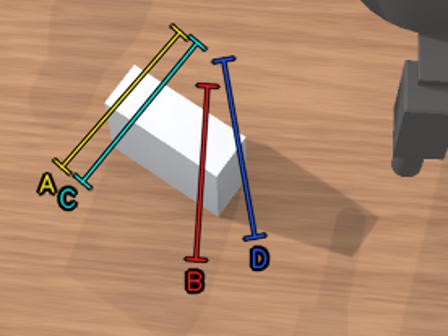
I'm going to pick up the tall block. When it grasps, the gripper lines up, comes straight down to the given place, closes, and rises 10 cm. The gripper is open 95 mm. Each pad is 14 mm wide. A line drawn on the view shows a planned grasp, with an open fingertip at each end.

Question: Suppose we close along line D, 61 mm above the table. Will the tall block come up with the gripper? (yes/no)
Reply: no
